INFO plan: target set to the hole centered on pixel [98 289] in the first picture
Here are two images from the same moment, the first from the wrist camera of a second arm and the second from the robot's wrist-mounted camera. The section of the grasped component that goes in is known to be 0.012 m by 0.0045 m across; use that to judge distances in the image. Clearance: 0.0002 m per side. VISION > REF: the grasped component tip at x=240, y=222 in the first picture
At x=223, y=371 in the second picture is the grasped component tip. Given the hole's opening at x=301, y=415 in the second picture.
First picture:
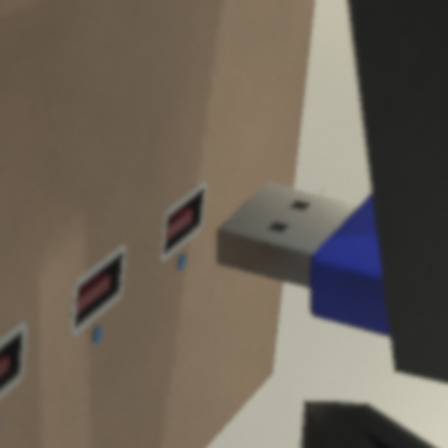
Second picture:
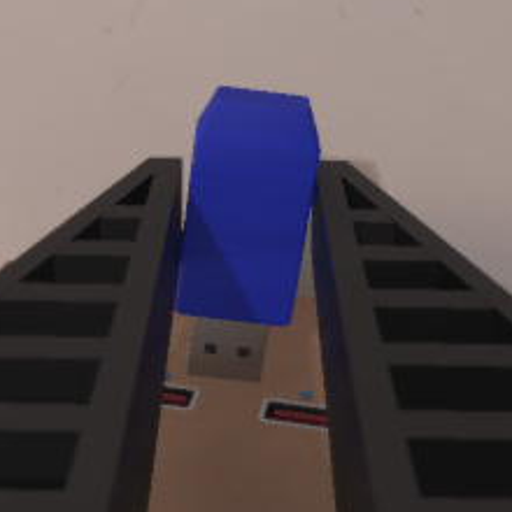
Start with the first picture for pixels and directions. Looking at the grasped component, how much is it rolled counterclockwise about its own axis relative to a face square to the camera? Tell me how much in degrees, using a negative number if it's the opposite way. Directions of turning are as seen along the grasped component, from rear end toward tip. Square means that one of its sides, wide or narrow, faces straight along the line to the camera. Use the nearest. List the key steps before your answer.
Across its tip, its midline runs from x=240, y=240 to x=241, y=204
Square to the camera, that would run from x=235, y=242 to x=246, y=202
So it's rolled about 32° counterclockwise
Final answer: +32
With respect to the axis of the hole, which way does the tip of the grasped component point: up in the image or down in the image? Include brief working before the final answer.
Tip at x=240, y=222
10 mm back along its center line: x=326, y=243
If it were straight, that would be at x=329, y=241
The difference has a component of 3.8 px down in the image
At about 9.45 px/mm, that's 3.8 / 9.45 = 0.4 mm
Its rear end leans asin(0.4 / 10) = 2° that way, so its tip points up in the image
Final answer: Up
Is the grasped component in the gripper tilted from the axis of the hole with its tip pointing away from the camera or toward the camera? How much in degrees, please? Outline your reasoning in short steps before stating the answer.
If it were straight, the grasped component would be seen about 74° from end-on
It's seen about 67° from end-on
Its rear end leans 74 - 67 = 7° toward the camera, so its tip points away from the camera
Final answer: Away, 7°
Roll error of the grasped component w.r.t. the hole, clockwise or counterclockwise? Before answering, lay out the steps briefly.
Across its tip, its midline runs from x=240, y=240 to x=241, y=204
Matched to the hole, that would run from x=239, y=242 to x=242, y=203
So it's rolled about 11° counterclockwise
Final answer: Counterclockwise
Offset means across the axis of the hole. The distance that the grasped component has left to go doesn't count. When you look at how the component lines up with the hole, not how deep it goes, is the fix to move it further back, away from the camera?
No
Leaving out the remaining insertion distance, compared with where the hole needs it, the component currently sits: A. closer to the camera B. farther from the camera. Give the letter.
B
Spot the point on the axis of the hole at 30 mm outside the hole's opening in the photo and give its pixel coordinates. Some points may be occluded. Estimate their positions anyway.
x=372, y=352
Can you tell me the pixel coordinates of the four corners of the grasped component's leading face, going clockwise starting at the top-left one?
x=215, y=228, x=265, y=180, x=265, y=216, x=215, y=265
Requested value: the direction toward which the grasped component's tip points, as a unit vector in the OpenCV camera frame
[-0.82, -0.24, 0.52]
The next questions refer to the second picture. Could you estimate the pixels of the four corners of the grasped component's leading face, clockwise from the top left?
x=187, y=358, x=259, y=366, x=260, y=384, x=185, y=375
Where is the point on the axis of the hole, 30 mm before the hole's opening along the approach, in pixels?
x=308, y=257
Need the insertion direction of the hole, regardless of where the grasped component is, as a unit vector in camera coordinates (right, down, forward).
[-0.01, 0.94, 0.33]
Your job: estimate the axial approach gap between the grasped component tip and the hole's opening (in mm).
11.1 mm
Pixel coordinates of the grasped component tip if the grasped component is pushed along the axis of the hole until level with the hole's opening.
x=222, y=427
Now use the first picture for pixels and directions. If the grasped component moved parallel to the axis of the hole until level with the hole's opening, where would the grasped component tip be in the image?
x=146, y=203
